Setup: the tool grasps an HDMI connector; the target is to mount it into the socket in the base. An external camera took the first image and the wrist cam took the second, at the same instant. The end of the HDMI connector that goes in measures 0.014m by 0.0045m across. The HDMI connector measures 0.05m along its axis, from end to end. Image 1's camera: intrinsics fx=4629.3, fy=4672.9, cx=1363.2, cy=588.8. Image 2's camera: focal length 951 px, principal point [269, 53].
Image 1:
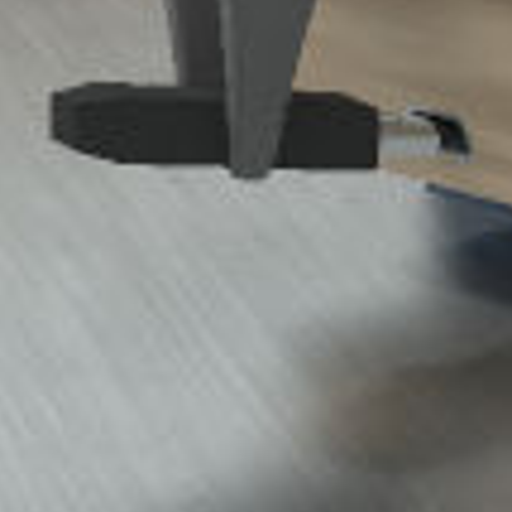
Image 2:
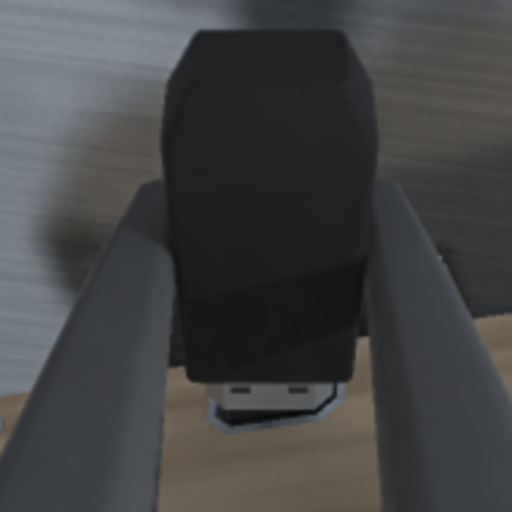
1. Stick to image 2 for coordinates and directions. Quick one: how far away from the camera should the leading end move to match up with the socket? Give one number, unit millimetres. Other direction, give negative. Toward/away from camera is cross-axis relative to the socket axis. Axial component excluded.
0
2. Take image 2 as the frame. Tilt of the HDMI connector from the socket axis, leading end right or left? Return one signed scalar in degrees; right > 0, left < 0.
-11
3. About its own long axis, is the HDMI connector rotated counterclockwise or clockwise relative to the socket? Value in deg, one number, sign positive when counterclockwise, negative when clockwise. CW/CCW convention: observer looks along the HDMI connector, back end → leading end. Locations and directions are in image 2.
2
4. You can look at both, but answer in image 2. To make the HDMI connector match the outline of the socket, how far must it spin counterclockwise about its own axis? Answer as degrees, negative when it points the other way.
-2
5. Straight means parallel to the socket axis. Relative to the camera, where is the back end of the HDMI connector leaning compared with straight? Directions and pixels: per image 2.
Toward the camera
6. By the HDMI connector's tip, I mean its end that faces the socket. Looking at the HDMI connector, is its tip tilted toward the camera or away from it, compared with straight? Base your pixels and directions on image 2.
away
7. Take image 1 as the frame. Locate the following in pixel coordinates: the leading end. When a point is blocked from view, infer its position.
[423, 134]
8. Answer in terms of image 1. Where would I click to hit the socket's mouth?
[436, 131]
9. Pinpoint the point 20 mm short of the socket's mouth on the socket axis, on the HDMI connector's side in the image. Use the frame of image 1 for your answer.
[316, 166]
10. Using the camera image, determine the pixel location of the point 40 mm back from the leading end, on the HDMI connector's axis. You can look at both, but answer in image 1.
[136, 123]
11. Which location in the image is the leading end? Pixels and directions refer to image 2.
[269, 391]
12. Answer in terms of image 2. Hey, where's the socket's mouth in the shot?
[274, 403]
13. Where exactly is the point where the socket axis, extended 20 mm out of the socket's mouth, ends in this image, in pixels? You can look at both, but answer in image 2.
[220, 270]
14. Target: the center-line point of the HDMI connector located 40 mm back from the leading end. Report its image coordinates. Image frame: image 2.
[269, 144]
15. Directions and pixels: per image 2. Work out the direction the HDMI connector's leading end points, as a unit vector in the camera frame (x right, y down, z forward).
[0.00, 0.75, 0.66]
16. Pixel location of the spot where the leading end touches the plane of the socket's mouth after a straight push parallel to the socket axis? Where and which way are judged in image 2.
[274, 404]
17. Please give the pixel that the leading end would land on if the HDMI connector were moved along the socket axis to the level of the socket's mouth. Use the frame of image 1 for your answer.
[436, 130]
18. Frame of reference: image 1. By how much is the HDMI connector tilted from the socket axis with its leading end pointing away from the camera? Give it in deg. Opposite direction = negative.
-13
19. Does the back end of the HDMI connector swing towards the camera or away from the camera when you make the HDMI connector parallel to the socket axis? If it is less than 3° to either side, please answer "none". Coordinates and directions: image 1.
towards
